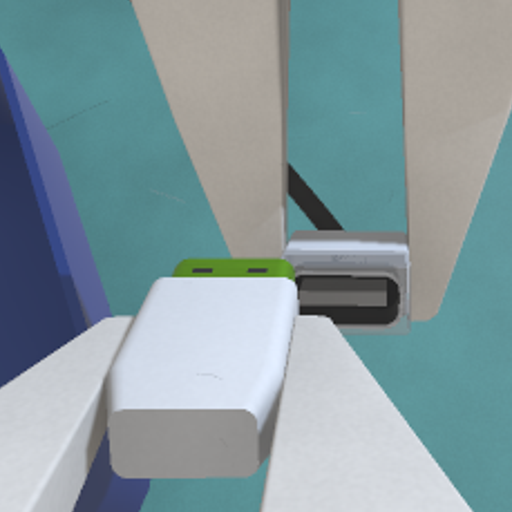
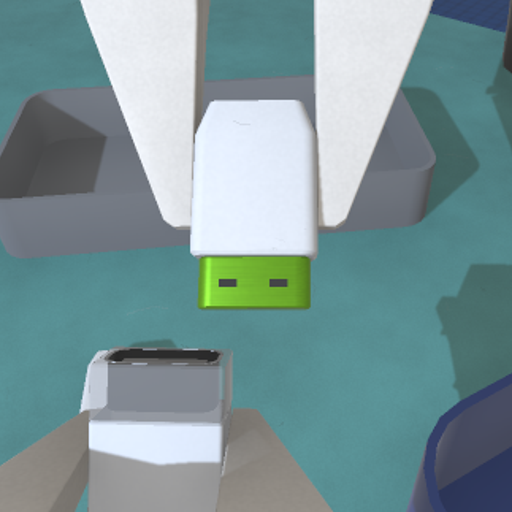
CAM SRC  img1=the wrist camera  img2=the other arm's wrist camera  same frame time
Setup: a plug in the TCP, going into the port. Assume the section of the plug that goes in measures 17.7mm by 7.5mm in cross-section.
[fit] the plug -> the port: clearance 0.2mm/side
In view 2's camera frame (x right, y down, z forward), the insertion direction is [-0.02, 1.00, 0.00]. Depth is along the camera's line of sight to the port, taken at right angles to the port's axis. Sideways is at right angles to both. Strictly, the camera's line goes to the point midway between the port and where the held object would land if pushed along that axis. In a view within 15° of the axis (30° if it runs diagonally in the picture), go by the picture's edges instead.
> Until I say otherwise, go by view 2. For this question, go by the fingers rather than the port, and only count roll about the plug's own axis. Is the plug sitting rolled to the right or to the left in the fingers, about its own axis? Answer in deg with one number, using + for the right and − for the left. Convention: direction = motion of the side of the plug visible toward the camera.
0
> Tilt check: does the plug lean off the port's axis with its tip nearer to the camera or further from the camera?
nearer
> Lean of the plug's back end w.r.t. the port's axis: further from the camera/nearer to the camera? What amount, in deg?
further, 14°
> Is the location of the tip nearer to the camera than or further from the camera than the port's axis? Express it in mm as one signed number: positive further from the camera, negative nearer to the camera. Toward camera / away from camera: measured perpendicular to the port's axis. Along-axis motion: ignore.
-8.1
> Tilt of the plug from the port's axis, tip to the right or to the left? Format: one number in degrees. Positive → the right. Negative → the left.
-1
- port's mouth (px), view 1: [342, 300]
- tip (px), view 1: [235, 280]
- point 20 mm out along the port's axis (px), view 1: [335, 347]
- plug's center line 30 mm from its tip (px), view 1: [191, 420]
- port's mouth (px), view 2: [165, 355]
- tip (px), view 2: [254, 308]
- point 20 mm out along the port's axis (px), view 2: [167, 237]
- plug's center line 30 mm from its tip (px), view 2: [257, 130]
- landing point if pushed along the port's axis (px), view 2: [253, 367]
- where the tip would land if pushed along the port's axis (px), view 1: [246, 263]
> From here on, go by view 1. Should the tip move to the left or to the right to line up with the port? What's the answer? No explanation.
right
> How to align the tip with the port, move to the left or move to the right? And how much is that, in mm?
right, 16.5 mm
